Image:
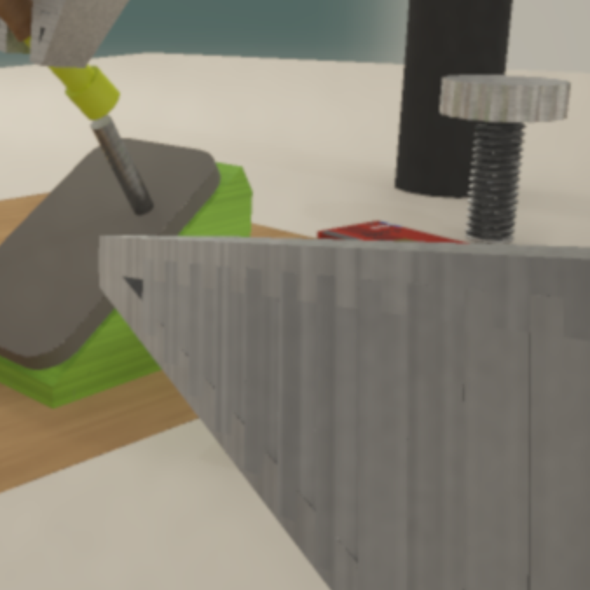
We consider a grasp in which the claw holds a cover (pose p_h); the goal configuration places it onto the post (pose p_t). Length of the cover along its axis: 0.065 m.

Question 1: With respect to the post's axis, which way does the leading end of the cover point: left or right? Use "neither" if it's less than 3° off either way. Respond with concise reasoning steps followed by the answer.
Leading end at (103, 105)
30 mm back along its center line: (34, 28)
If it were straight, that would be at (58, 12)
The difference has a component of 28.5 px left
At about 3.93 px/mm, that's 28.5 / 3.93 = 7.3 mm
Its tail end leans asin(7.3 / 30) = 14° that way, so its leading end points right
Answer: Right
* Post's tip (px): (100, 121)
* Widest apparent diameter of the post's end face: 23 px
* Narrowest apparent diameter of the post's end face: 11 px
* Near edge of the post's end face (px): (103, 127)
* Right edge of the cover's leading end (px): (120, 92)
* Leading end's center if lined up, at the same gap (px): (95, 111)
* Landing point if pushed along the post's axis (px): (109, 116)
